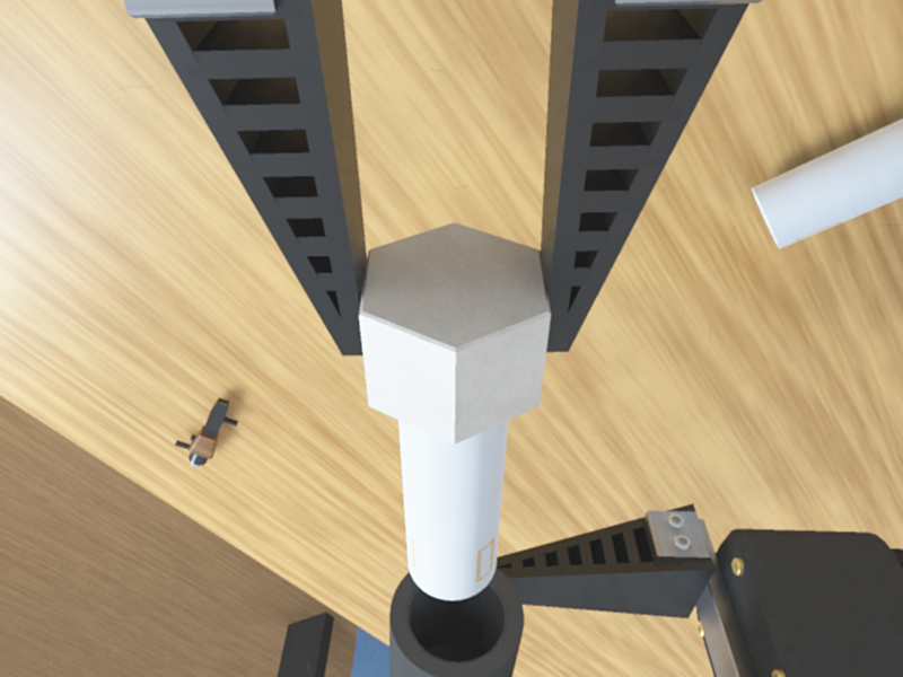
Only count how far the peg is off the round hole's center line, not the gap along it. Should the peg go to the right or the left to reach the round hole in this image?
The right
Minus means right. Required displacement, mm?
-3 mm
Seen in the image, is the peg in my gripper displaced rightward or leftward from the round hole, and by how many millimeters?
Leftward, 3 mm
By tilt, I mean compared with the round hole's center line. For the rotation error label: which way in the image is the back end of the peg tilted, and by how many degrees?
Left, 3°
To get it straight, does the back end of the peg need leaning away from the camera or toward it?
Away from the camera
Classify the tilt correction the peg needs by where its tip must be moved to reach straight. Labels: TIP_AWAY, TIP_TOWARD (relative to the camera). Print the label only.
TIP_TOWARD
